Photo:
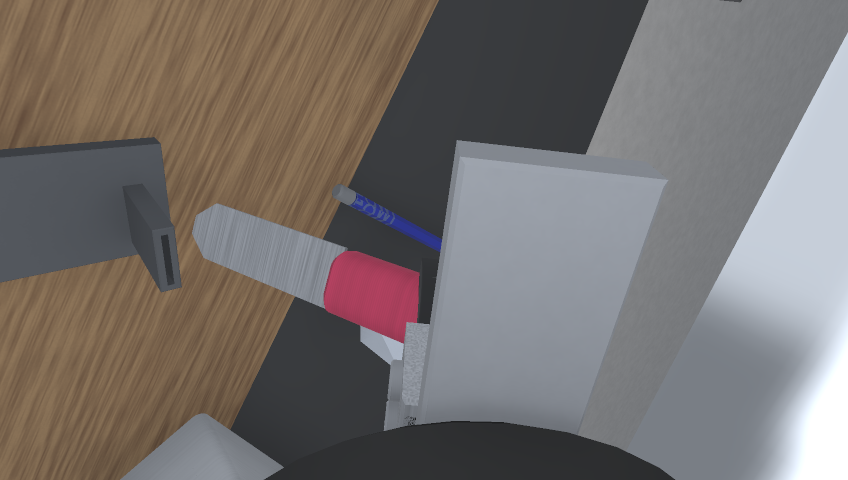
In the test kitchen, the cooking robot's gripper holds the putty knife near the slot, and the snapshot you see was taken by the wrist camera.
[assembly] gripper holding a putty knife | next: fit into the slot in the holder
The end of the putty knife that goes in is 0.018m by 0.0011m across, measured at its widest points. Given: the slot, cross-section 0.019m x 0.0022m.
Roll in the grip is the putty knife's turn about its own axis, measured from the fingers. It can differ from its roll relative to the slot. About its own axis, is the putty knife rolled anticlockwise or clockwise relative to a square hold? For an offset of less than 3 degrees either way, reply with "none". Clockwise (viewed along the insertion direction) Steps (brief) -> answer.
Across its tip, its midline runs from (192, 233) to (196, 215)
Square in the fingers, that would run from (195, 232) to (193, 215)
So it's rolled about 23° clockwise
Final answer: Clockwise
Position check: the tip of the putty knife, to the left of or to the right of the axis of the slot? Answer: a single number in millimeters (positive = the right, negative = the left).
+13.2
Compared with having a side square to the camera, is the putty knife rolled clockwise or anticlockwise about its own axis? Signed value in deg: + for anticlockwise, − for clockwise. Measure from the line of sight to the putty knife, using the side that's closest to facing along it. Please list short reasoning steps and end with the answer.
Across its tip, its midline runs from (192, 233) to (196, 215)
Square to the camera, that would run from (190, 233) to (198, 215)
So it's rolled about 13° anticlockwise
Final answer: +13
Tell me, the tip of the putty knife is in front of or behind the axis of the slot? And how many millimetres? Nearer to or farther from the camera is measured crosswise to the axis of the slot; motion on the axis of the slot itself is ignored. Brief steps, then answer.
Tip at (194, 224), slot at (167, 260)
Gap along the axis ≈ 3.0 mm
Pushed straight in, it lands at (191, 220)
Its miss has a component of 22.0 px toward the viewer
Scale that way ≈ 2.71 px/mm
Offset = 22.0 / 2.71 = 8.1 mm
Final answer: In front, 8.1 mm
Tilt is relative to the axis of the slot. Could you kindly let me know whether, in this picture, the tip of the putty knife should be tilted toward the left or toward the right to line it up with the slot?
The tip should be tilted toward the right.
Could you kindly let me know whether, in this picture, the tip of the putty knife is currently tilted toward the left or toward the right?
The tip is tilted toward the left.
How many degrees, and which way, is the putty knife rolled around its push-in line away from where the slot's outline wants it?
23° clockwise.
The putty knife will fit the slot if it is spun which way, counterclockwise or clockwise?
counterclockwise
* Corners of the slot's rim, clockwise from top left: (160, 235), (167, 234), (174, 283), (167, 285)
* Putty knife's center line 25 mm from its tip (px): (249, 245)
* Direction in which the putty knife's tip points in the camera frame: [-0.86, -0.27, 0.42]
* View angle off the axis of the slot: 31 degrees
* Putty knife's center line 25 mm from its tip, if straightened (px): (222, 258)
